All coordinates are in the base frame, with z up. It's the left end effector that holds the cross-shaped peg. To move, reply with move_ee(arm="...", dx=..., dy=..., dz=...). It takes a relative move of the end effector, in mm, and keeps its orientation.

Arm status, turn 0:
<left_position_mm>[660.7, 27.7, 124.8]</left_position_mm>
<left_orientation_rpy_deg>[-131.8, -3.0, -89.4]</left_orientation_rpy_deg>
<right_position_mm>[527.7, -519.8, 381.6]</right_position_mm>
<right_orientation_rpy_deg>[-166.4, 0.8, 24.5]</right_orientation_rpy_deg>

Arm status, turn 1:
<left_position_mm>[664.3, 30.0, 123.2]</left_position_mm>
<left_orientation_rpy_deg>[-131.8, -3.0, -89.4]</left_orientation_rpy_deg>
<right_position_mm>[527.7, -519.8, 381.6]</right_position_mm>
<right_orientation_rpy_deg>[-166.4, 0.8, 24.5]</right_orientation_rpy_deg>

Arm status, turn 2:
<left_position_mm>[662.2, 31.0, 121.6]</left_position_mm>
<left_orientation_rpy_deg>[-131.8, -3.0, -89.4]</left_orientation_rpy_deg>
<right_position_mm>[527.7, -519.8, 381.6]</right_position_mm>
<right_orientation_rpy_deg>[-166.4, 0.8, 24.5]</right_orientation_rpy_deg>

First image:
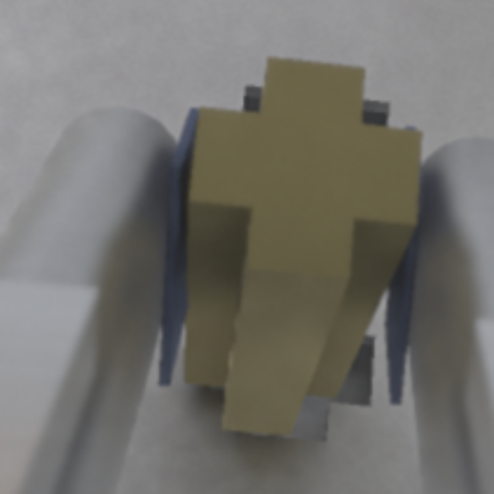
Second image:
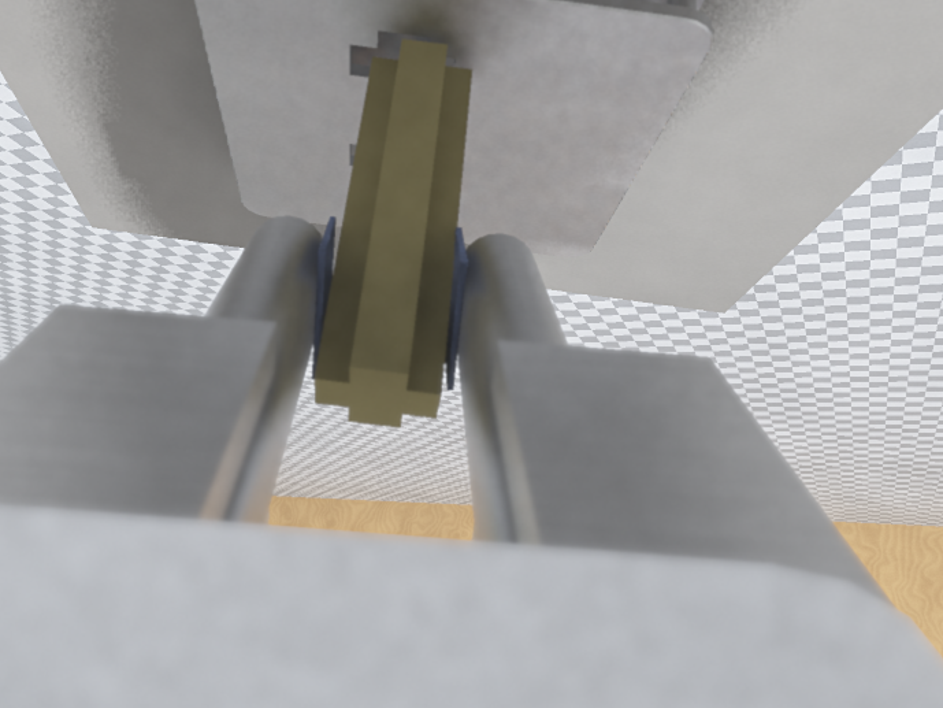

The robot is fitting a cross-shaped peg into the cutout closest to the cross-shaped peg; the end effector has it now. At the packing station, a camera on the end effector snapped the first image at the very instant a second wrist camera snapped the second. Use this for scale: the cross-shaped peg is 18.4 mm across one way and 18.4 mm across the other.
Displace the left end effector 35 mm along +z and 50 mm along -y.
move_ee(arm="left", dx=0.0, dy=-50.0, dz=35.0)
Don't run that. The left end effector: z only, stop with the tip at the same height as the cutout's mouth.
move_ee(arm="left", dx=0.0, dy=0.0, dz=-2.9)
